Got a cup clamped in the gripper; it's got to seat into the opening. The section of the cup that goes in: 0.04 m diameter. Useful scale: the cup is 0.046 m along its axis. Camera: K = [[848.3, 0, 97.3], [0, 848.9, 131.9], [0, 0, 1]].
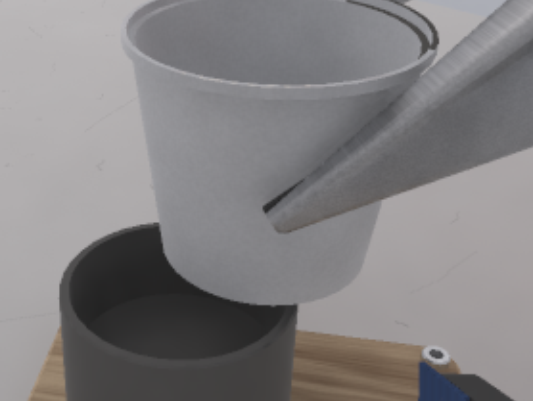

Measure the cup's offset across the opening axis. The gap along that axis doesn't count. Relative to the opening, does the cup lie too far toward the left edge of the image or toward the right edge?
It lies too far toward the right edge.
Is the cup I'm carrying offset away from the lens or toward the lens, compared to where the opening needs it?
It's offset away from the lens.
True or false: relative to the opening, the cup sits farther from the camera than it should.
True
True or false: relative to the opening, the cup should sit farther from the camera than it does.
False
